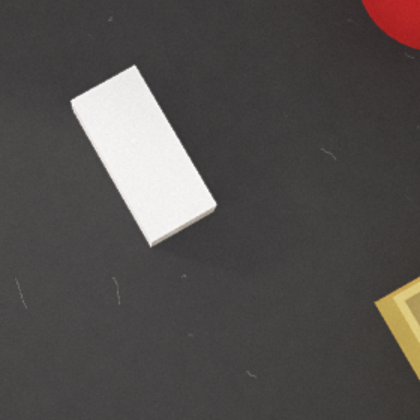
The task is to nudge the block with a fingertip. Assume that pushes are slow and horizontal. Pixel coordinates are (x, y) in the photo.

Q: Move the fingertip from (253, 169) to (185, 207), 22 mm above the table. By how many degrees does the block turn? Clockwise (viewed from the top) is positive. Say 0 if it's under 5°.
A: 20
